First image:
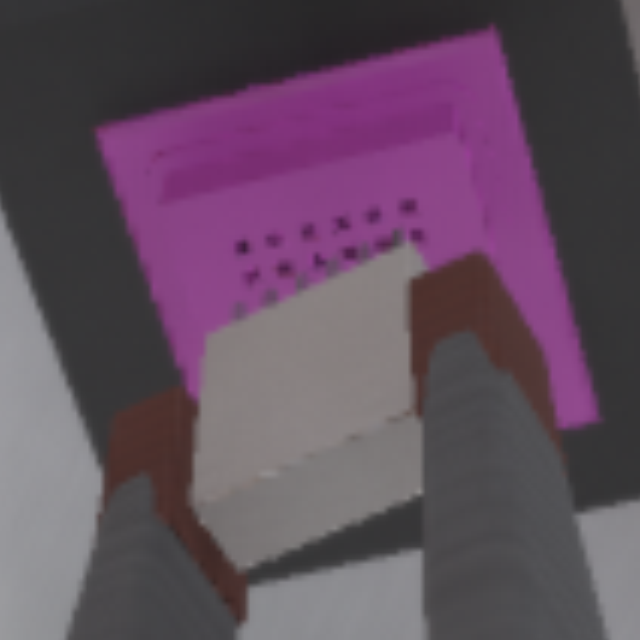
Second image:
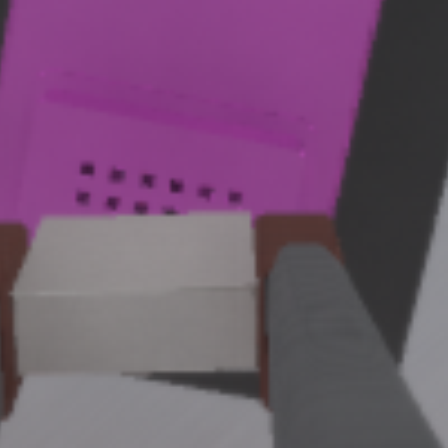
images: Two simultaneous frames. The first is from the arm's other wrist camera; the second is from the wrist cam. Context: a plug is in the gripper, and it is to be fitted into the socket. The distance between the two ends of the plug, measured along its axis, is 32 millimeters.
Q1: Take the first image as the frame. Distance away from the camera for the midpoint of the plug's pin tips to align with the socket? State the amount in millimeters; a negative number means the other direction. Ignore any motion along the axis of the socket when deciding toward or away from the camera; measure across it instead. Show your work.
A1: The first image: leading end at (327, 283), socket at (329, 243)
The second image: leading end at (150, 234), socket at (158, 198)
Let g be the gap along the axis, d the offset away from the first image's camera, and s the offset to the right in the first image
s ≈ -0.2 mm
In the first image it looks 3.9 mm out along the axis: 0.49 g + 0.87 d = 3.9
In the second image it looks 4.1 mm out along the axis: 0.29 g - 0.92 d - 0.26 s = 4.1
Solving: g = 10.1 mm, d = -1.2 mm
=> 1.2

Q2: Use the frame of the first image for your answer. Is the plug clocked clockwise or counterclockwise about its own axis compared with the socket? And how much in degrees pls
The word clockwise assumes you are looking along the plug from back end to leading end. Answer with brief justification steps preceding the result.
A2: Across its leading end, its midline runs from (244, 321) to (411, 244)
Matched to the socket, that would run from (236, 304) to (419, 261)
So it's rolled about 13° counterclockwise
=> Counterclockwise, 13°
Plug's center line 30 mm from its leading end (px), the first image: (328, 479)
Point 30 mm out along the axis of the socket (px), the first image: (330, 412)
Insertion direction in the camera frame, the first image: [0.01, -0.38, 0.92]
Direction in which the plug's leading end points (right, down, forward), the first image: [0.01, -0.42, 0.91]
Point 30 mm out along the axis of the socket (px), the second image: (142, 286)
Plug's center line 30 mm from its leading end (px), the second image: (137, 326)
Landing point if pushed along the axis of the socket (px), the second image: (155, 208)
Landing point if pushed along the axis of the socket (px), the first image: (327, 232)

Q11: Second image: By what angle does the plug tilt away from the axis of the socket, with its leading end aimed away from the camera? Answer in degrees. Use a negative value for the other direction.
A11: 2
